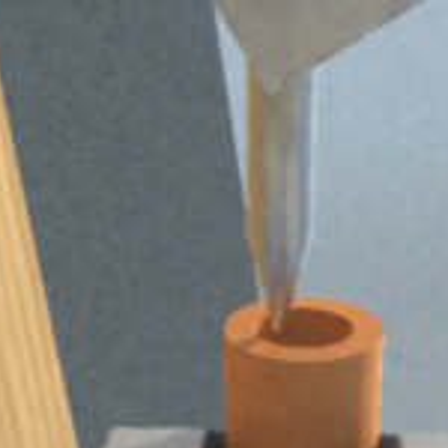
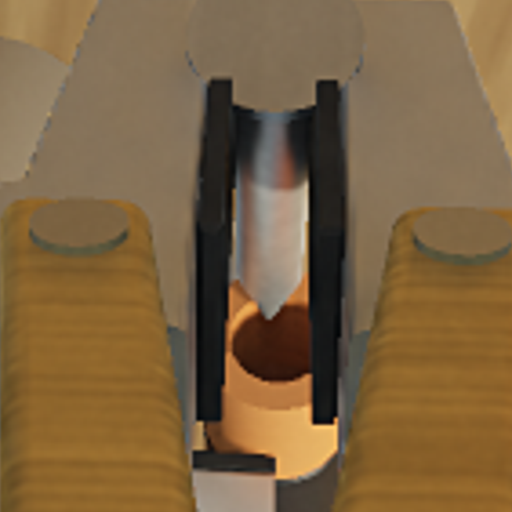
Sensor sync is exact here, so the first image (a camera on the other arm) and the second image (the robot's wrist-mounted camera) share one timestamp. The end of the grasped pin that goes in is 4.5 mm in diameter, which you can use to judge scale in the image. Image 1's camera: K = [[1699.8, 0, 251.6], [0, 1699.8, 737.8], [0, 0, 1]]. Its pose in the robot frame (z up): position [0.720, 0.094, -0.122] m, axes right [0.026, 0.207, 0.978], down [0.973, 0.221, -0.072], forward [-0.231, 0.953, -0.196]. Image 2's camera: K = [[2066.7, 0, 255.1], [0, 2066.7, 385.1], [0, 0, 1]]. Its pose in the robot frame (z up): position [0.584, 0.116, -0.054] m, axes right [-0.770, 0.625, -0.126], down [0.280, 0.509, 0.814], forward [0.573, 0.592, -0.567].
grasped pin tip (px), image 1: (278, 329)
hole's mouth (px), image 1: (304, 327)
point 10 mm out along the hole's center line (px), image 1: (307, 184)
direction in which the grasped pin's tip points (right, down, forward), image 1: [0.00, 0.80, 0.60]
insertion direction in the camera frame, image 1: [0.00, 0.80, 0.60]
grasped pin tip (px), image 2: (268, 314)
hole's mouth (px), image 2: (278, 338)
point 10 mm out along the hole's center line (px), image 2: (280, 272)
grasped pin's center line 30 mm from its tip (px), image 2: (274, 82)
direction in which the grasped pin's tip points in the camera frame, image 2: [0.00, 0.42, 0.91]
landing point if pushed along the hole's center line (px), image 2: (268, 315)
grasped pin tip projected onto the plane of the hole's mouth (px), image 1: (278, 331)
